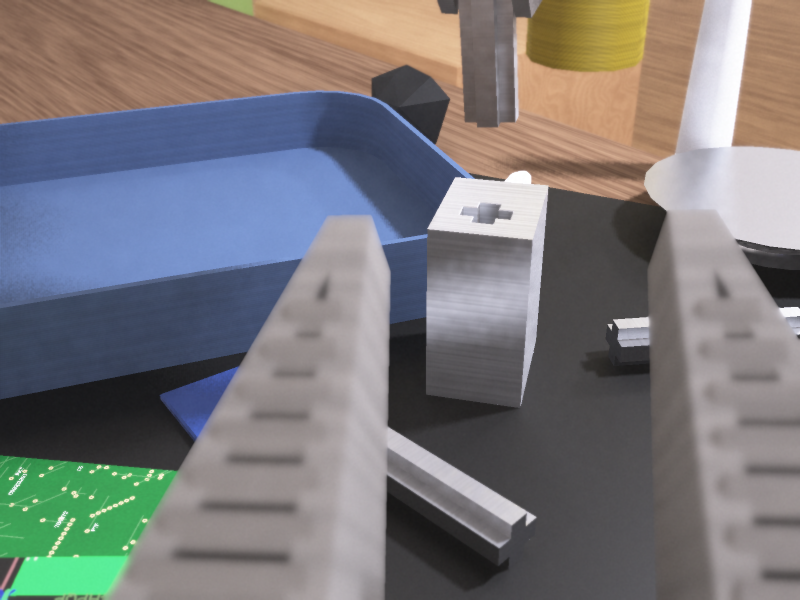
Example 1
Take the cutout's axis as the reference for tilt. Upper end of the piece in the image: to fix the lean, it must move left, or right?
right
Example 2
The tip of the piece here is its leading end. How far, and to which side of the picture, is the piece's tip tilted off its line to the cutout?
4.6° to the right
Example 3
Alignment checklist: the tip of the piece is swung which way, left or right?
right
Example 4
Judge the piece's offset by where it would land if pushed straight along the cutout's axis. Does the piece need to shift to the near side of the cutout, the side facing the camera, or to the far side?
near
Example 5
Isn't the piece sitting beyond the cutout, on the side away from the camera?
Yes
